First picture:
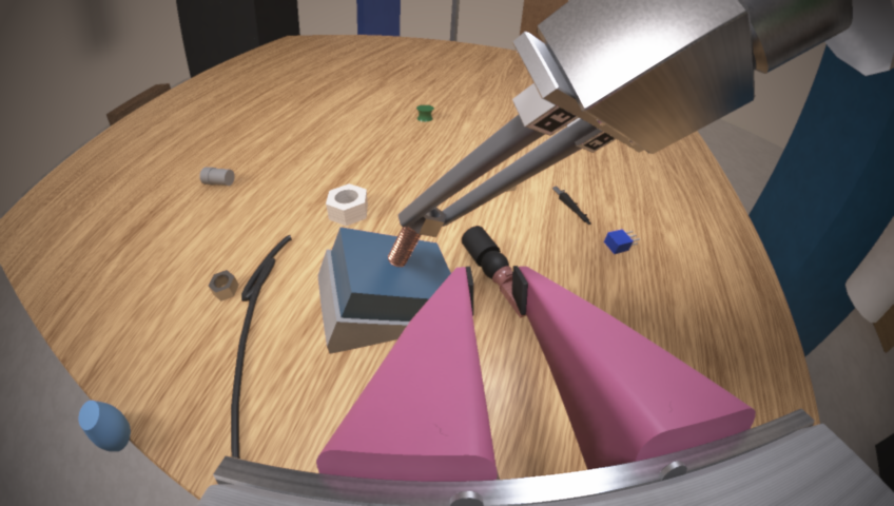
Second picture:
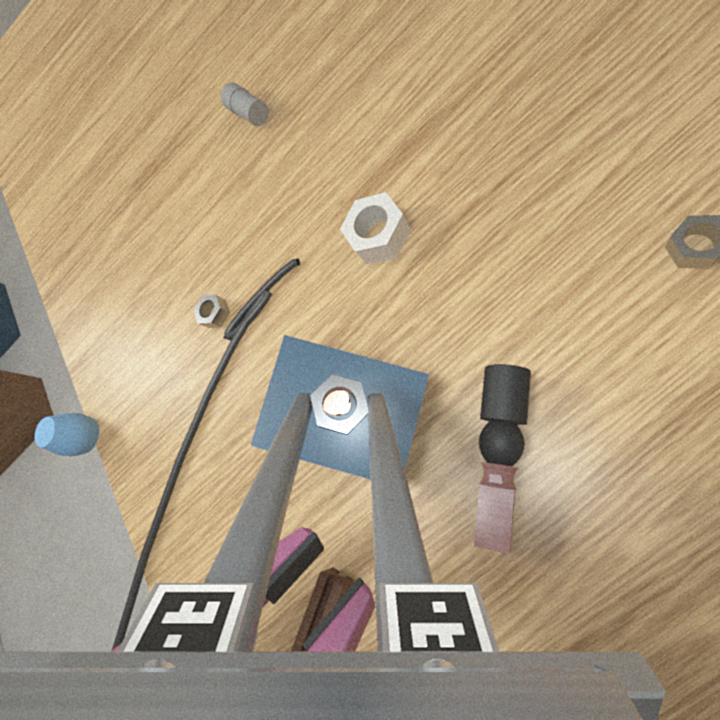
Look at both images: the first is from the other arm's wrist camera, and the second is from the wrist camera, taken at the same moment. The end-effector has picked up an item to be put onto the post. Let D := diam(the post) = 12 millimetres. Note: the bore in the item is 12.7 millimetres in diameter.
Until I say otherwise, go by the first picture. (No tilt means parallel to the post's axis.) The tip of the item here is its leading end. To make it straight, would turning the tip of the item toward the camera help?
No
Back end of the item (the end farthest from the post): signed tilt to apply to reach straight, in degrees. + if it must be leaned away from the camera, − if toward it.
-4°
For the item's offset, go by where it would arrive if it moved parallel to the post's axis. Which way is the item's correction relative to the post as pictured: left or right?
Left
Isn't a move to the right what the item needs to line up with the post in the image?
No
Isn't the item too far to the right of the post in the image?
Yes
